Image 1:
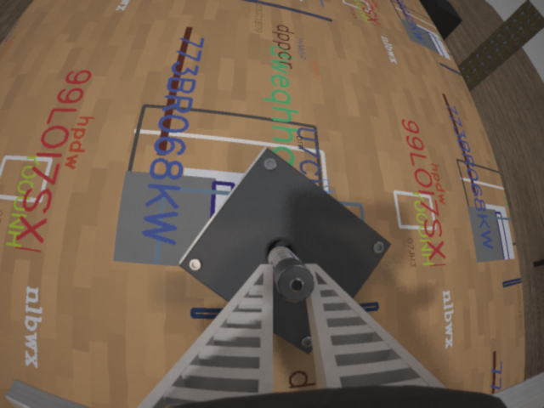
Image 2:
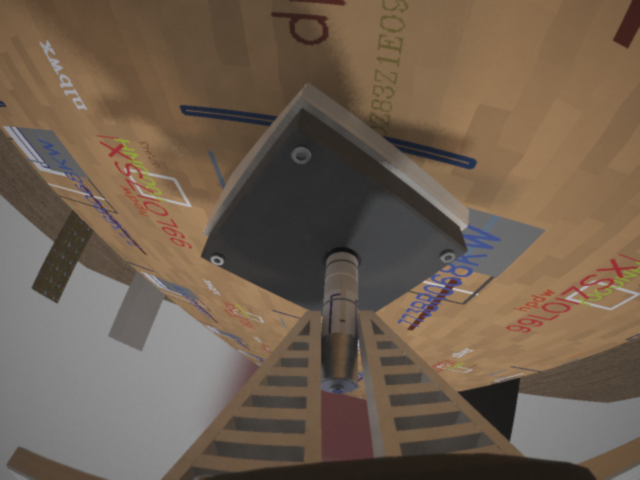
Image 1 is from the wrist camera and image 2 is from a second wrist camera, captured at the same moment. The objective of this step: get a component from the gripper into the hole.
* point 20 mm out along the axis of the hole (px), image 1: [285, 260]
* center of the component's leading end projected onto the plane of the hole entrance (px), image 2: [342, 256]
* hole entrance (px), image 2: [341, 261]

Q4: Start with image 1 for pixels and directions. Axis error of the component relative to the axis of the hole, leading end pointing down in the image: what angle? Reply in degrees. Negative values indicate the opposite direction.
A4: 0
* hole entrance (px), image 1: [280, 252]
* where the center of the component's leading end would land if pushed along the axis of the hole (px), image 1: [280, 257]
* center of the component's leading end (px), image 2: [342, 262]
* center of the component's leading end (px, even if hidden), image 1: [280, 258]
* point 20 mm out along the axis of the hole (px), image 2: [340, 309]
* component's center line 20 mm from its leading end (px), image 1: [286, 267]
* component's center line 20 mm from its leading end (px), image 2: [340, 311]

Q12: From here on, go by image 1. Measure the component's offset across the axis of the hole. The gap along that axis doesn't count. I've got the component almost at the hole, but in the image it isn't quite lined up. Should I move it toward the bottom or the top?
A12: top
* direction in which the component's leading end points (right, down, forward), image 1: [-0.07, 0.03, 1.00]
